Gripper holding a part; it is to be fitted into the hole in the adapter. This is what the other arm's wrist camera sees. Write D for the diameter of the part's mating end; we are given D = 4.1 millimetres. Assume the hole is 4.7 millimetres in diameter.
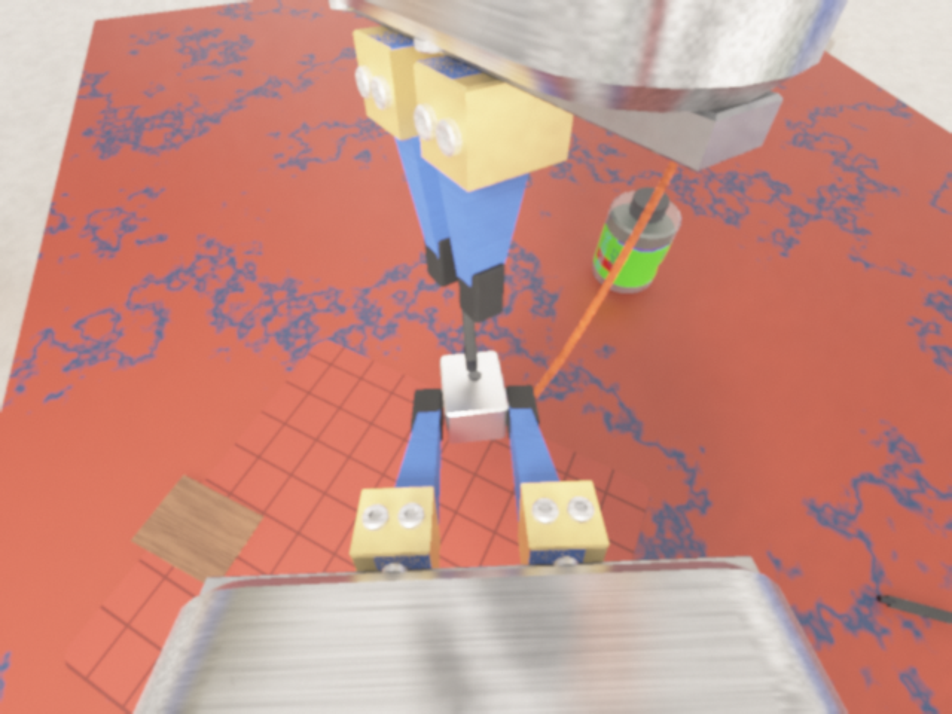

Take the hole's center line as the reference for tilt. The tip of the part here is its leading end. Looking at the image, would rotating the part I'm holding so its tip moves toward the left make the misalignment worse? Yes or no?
No
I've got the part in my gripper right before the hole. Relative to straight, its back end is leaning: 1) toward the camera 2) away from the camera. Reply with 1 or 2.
2
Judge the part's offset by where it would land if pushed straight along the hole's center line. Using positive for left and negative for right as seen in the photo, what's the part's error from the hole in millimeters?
+1 mm
